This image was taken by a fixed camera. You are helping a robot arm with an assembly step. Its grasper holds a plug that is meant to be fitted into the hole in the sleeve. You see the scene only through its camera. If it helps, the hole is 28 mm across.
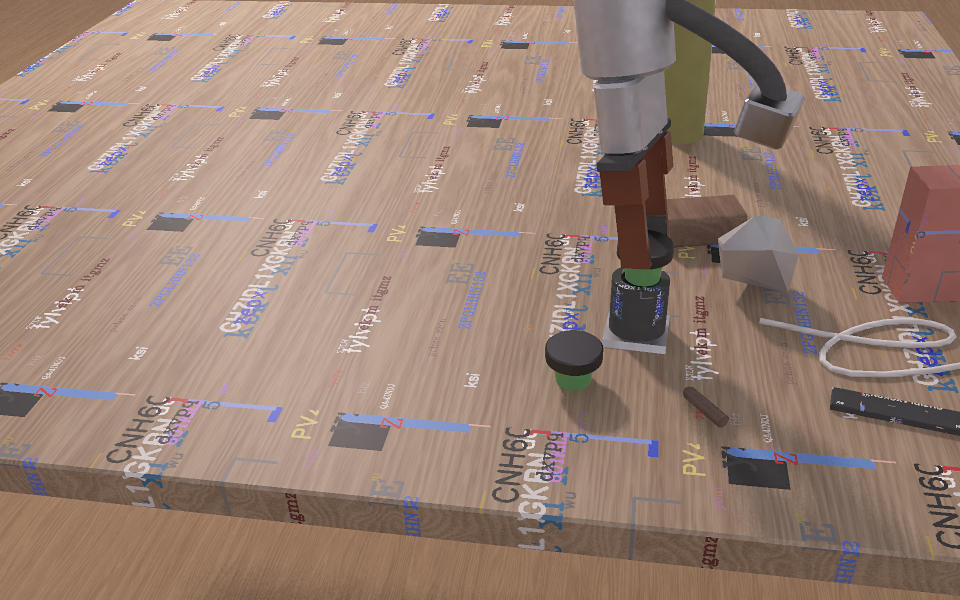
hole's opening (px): (640, 277)
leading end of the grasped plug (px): (642, 277)
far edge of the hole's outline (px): (641, 268)
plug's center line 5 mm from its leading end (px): (642, 270)
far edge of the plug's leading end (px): (643, 268)
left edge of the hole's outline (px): (620, 276)
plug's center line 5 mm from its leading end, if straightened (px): (642, 270)
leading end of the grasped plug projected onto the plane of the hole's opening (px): (642, 279)
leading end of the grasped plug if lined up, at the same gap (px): (641, 274)
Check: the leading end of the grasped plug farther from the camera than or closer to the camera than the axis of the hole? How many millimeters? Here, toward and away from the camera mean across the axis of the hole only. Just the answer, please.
closer, 3 mm
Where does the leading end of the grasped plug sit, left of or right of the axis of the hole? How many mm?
right, 1 mm
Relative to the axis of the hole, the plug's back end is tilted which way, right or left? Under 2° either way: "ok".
ok
